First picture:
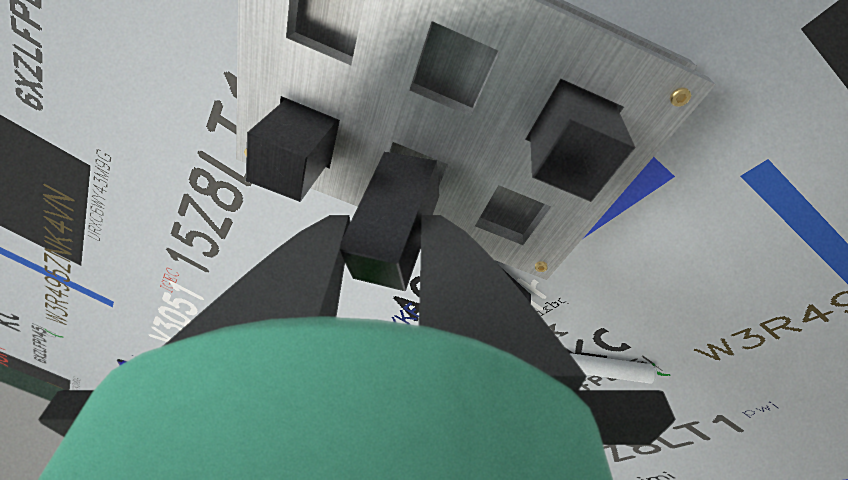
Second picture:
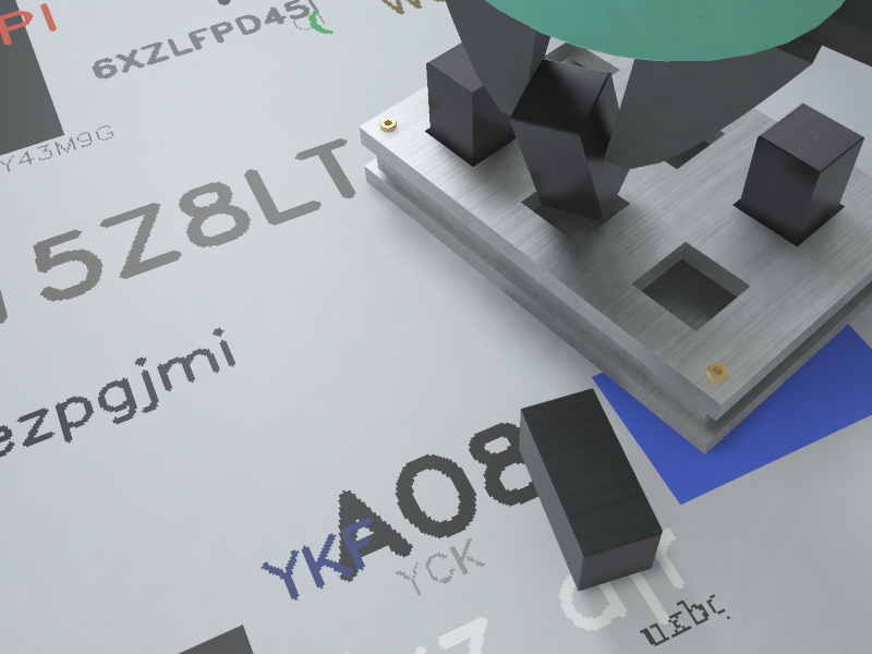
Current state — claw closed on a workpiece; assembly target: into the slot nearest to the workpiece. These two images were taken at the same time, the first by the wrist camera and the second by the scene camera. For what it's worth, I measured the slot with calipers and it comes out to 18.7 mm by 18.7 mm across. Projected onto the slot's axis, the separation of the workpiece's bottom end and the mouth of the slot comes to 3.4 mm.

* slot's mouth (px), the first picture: (411, 176)
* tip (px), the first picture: (413, 173)
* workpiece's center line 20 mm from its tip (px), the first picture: (392, 224)
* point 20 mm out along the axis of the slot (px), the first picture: (397, 213)
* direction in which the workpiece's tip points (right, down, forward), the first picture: [0.28, -0.82, 0.50]
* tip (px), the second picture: (586, 186)
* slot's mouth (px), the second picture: (575, 202)
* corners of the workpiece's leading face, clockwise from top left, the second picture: (569, 150), (631, 166), (604, 223), (542, 205)
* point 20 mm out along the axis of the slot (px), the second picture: (581, 140)
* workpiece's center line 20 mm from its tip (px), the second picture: (572, 138)
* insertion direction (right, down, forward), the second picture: [0.04, 0.61, 0.79]
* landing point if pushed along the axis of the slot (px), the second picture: (585, 196)
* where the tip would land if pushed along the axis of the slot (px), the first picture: (415, 168)
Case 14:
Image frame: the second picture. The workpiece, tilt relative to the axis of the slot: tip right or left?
right
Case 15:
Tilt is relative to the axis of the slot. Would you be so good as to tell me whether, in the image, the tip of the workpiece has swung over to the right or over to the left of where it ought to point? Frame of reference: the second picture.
It has swung 12° over to the right.
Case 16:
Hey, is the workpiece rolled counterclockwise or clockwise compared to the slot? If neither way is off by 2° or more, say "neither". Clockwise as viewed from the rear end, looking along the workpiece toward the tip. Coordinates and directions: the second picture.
counterclockwise
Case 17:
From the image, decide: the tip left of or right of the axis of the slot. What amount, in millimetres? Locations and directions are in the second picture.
right, 2.3 mm
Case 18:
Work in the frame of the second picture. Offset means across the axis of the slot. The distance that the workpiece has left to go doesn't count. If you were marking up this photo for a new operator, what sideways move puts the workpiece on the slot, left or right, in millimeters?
Left, 2.3 mm
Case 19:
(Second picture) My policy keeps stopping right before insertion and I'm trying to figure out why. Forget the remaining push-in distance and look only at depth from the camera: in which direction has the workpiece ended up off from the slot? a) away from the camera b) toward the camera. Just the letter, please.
a
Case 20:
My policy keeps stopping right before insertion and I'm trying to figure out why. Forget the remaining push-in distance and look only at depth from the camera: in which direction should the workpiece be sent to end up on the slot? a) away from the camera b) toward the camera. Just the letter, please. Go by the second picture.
b
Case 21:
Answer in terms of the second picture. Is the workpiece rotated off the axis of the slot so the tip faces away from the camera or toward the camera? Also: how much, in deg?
away, 14°
